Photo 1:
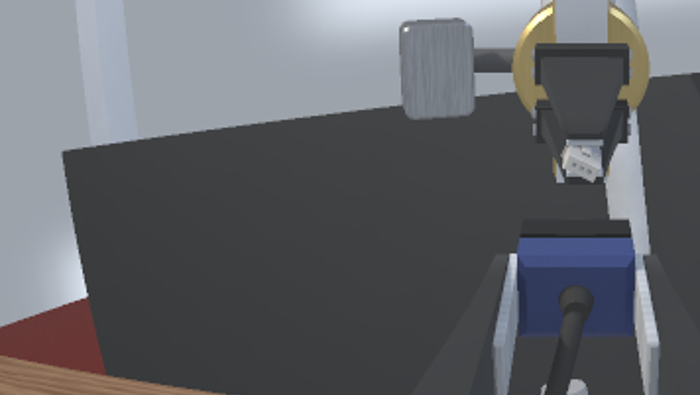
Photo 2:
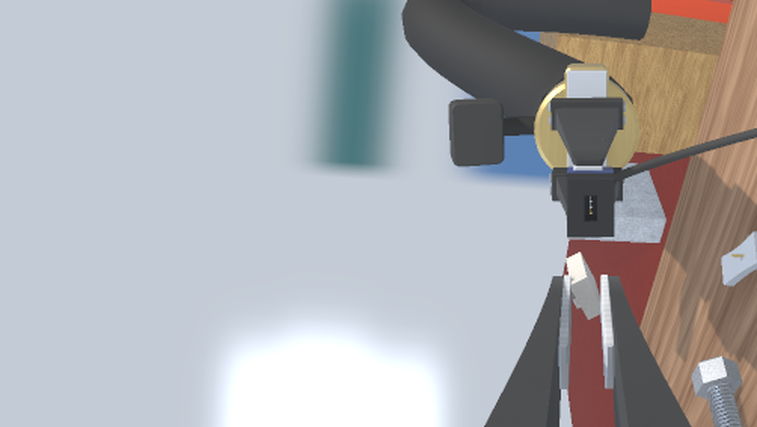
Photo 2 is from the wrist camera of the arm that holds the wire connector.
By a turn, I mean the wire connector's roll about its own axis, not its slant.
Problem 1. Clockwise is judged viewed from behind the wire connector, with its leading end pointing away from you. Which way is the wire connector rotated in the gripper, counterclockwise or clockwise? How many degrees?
26° counterclockwise

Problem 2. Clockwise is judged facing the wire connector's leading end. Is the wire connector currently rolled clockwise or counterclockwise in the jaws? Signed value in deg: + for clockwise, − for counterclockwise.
+26

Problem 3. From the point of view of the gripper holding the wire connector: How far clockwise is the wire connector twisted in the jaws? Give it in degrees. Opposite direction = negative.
-26

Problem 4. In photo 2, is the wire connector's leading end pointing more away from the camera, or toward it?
Away
